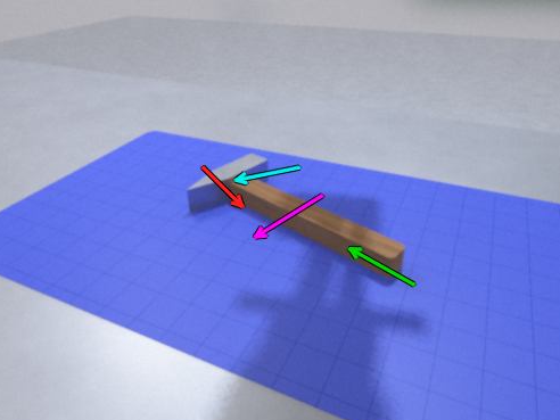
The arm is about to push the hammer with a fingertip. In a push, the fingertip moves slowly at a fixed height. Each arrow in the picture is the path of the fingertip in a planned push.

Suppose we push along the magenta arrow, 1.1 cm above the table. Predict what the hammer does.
It slides, and turns clockwise by about 45° (seen from above).
